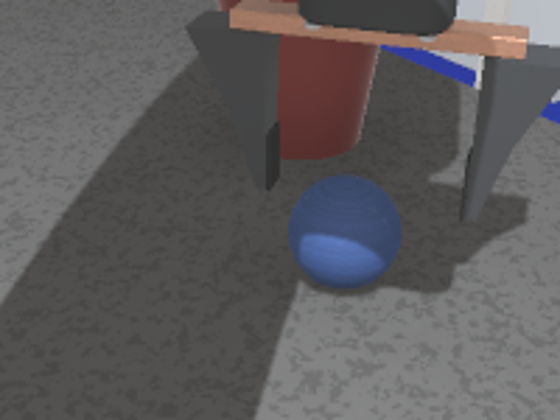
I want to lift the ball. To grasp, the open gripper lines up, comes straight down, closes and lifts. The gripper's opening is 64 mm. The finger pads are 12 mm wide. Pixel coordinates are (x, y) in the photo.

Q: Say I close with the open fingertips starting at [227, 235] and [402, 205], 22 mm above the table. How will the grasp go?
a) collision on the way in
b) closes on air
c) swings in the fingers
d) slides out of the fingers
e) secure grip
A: e
